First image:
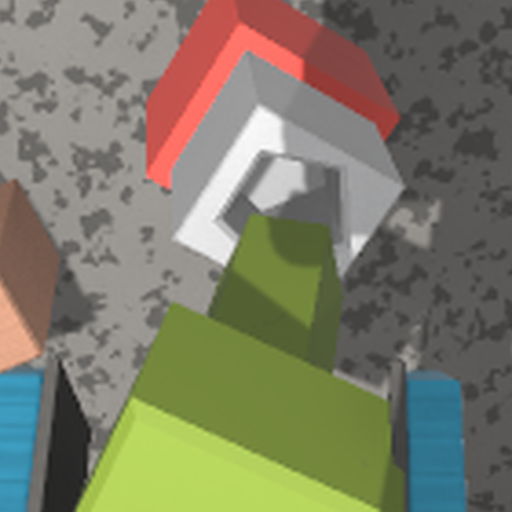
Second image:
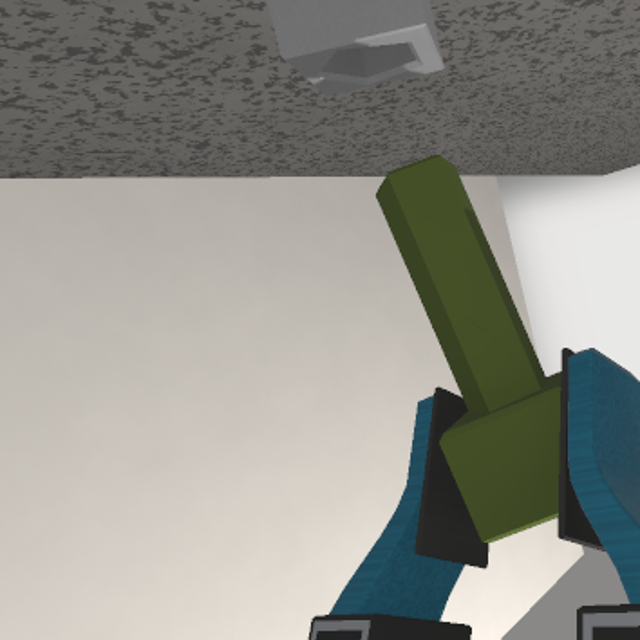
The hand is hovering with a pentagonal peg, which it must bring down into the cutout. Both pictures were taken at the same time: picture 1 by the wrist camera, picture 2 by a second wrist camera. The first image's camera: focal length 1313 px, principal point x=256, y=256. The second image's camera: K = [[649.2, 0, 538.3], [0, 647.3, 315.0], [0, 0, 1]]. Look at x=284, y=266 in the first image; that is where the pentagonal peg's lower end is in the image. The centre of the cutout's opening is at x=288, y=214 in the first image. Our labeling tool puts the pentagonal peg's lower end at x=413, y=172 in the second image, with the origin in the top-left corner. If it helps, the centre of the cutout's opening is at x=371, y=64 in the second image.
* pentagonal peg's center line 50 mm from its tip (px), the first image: x=230, y=481
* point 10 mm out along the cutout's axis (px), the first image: x=295, y=243
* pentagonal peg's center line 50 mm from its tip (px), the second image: x=523, y=427
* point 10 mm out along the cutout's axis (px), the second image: x=385, y=120
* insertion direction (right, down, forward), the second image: [-0.22, -0.97, -0.07]
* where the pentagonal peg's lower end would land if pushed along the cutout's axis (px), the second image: x=386, y=61
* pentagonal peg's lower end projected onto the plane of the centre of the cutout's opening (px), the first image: x=271, y=205

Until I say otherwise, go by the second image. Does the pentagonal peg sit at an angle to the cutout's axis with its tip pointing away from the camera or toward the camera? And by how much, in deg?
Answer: away, 5.0°

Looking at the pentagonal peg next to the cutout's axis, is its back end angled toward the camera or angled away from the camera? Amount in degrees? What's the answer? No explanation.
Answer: toward, 5.0°

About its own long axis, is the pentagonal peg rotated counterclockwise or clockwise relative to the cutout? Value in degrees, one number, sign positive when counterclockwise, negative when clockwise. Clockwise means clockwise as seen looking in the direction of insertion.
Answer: 7.4

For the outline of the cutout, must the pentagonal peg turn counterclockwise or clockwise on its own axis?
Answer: clockwise

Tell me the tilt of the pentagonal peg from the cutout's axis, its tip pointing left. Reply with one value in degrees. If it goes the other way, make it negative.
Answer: 9.6

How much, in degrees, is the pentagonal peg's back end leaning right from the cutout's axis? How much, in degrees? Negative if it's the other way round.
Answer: 9.6

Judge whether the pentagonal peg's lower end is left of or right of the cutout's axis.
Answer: right

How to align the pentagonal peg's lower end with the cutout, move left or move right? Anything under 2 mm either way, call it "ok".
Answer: left

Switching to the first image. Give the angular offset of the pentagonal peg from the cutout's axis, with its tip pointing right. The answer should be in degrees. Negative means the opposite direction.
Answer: 9.8

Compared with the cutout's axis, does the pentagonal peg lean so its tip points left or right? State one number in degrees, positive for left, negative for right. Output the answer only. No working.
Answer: -9.8
